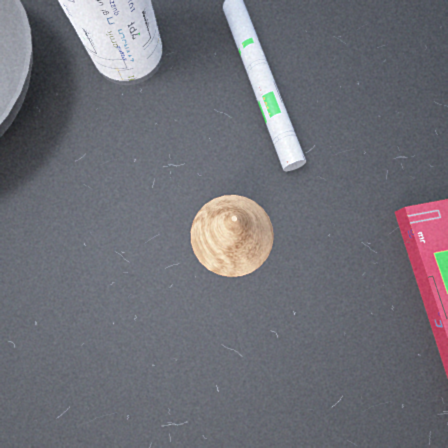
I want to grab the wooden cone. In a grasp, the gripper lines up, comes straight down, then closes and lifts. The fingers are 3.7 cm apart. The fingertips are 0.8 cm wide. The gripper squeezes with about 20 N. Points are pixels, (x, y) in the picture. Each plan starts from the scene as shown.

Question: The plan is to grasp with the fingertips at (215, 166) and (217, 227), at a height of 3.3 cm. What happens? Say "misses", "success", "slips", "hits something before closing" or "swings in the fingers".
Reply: hits something before closing

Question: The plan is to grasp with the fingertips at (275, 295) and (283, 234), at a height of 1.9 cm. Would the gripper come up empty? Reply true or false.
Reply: true
